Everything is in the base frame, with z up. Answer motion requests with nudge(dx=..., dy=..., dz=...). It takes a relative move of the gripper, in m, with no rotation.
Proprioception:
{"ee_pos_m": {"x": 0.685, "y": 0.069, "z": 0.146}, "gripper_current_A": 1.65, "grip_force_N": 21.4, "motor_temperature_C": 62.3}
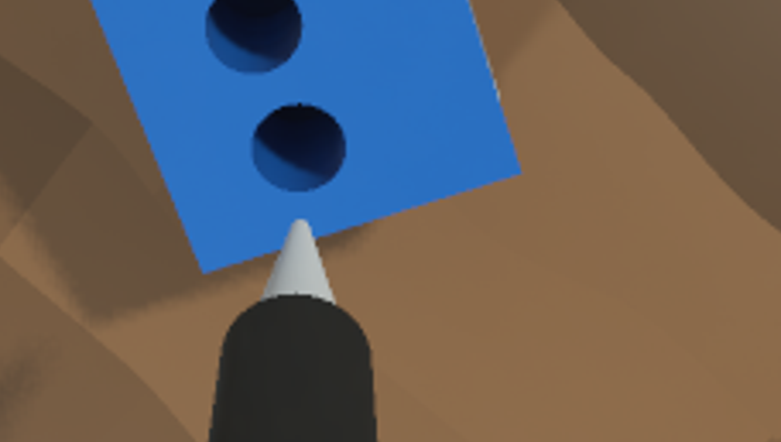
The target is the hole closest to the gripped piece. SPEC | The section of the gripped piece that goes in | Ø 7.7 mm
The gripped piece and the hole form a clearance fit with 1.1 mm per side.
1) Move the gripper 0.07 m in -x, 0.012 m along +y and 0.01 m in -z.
nudge(dx=-0.070, dy=0.012, dz=-0.010)
